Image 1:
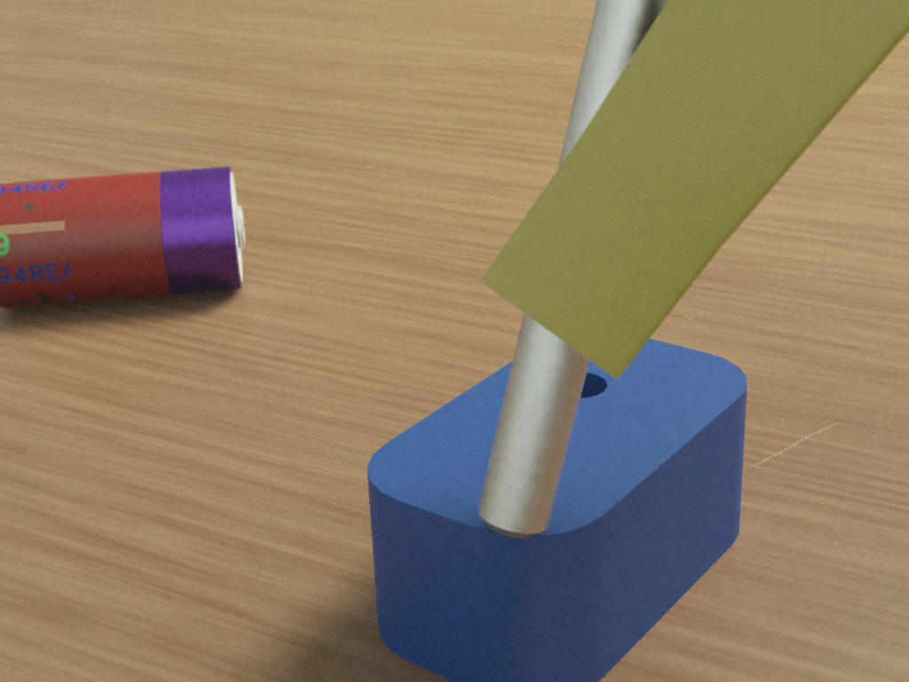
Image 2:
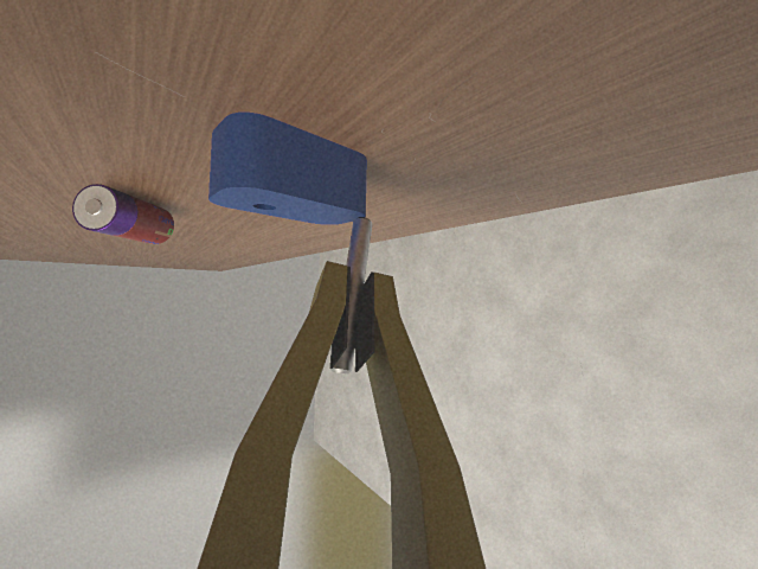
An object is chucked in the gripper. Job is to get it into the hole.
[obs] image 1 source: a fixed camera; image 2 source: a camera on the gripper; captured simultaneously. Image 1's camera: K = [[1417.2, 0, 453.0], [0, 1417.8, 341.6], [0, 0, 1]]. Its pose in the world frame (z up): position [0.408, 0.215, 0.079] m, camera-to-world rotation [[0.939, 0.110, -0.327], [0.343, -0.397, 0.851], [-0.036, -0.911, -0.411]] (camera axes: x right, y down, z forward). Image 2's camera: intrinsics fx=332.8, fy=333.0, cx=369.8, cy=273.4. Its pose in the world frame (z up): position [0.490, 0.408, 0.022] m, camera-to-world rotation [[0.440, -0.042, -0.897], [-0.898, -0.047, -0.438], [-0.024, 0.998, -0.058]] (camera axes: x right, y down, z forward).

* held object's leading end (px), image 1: [510, 526]
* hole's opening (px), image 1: [576, 384]
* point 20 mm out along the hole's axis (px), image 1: [576, 252]
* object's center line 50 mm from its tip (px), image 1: [612, 104]
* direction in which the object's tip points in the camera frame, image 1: [-0.21, 0.94, 0.28]
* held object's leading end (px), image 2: [363, 220]
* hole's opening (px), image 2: [264, 207]
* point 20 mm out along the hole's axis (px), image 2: [262, 258]
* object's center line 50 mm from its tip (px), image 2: [345, 337]
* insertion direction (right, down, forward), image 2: [0.02, -1.00, 0.06]
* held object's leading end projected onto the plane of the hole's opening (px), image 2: [363, 218]
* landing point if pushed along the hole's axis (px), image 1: [511, 533]
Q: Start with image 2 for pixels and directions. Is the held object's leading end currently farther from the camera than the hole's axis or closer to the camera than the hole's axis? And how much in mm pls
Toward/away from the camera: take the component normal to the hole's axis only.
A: farther, 8.3 mm
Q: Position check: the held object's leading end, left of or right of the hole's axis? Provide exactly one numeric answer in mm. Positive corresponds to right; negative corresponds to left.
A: 39.5
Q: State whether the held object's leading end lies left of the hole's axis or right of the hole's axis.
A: right
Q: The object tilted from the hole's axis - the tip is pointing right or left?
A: right
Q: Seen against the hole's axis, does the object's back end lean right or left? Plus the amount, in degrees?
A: left, 8°
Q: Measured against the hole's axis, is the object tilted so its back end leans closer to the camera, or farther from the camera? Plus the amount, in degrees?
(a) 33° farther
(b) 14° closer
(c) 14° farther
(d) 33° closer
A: b
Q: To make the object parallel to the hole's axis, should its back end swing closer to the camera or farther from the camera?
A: farther
